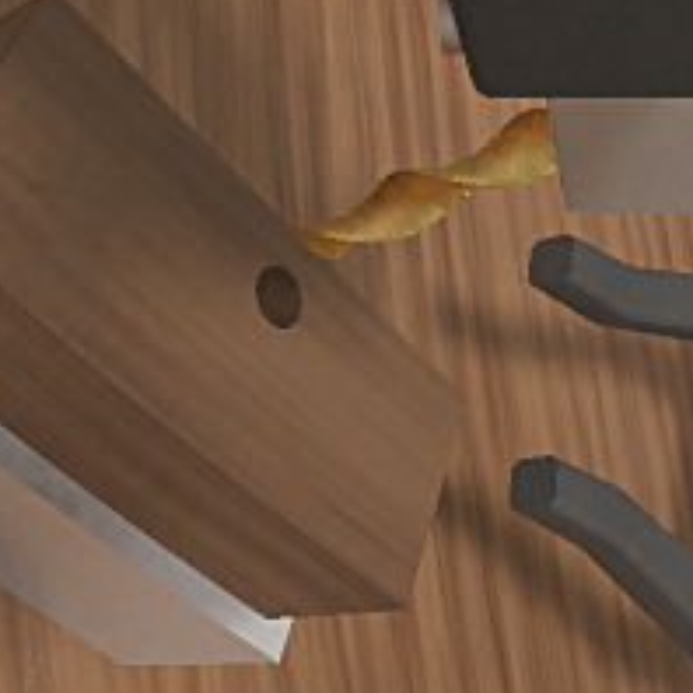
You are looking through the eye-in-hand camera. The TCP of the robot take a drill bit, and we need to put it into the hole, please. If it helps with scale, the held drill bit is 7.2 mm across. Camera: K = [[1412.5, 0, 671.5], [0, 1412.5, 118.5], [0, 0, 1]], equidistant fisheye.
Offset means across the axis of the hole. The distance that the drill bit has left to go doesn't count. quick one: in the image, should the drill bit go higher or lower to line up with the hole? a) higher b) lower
b
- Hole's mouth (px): (279, 297)
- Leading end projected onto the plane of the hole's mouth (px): (208, 275)
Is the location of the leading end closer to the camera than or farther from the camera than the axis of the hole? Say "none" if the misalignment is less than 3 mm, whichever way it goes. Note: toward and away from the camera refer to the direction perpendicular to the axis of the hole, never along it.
Closer
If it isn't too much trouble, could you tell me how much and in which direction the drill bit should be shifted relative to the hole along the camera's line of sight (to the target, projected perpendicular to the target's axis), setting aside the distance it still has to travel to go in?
11.3 mm away from the camera
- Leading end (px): (317, 241)
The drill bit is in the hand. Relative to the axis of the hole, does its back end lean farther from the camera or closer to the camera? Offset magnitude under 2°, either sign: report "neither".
Farther
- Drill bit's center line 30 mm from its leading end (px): (524, 148)
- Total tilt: 7°
